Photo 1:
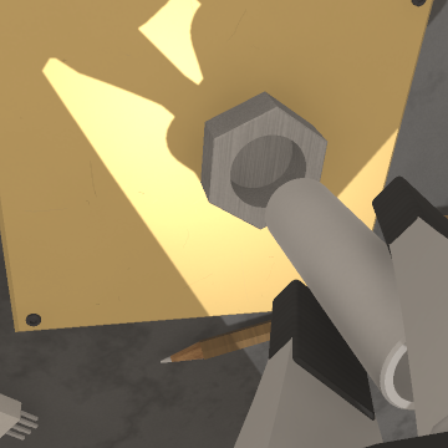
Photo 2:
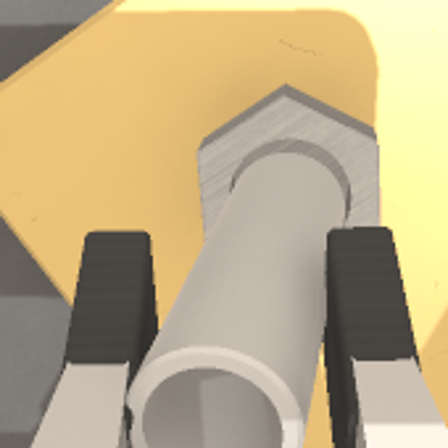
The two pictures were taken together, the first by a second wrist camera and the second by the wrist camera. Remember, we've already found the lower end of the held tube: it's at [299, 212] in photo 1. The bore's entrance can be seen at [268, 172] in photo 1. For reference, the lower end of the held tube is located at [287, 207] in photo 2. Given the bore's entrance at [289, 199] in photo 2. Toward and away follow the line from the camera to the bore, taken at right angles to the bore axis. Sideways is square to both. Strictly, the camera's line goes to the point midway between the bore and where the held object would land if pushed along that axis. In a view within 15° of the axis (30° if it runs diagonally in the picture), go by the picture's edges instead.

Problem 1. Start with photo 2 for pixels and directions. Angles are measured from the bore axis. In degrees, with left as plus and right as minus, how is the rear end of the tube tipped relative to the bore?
+5°

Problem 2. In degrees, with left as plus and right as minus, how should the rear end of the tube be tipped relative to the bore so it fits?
-5°

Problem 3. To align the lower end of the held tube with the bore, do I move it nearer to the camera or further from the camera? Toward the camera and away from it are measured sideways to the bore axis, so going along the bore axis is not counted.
further

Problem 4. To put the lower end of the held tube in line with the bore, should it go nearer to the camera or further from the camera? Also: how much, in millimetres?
further, 3.6 mm

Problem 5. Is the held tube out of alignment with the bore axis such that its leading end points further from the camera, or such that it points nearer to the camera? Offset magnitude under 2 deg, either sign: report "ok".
nearer
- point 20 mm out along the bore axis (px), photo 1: [292, 209]
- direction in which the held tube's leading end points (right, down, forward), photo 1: [-0.32, -0.47, 0.83]
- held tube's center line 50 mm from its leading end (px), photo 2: [232, 369]
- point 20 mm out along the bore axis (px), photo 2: [286, 235]
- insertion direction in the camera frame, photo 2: [0.07, -0.33, 0.94]
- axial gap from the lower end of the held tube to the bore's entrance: 17.7 mm
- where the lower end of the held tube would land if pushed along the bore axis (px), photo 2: [290, 178]
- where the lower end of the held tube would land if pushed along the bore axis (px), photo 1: [278, 179]
